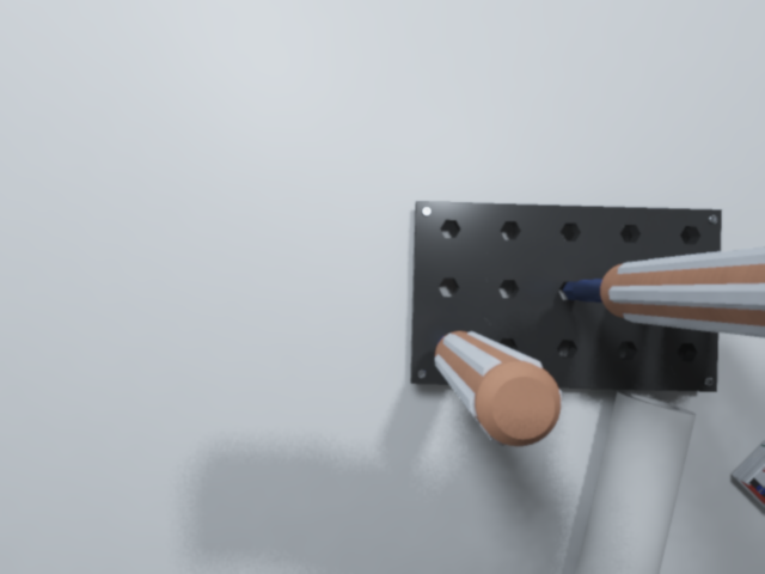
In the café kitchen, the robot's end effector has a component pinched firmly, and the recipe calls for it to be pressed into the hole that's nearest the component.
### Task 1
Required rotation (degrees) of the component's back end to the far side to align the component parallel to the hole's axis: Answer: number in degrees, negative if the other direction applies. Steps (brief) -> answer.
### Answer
If it were straight, the component would be seen about 27° from end-on
It's seen about 27° from end-on
Its back end leans 27 - 27 = 0°
Answer: 0
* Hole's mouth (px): [568, 290]
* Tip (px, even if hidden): [572, 290]
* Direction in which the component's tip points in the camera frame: [0.00, 0.00, 1.00]
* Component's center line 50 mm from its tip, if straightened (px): [644, 290]
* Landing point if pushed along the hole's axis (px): [566, 290]
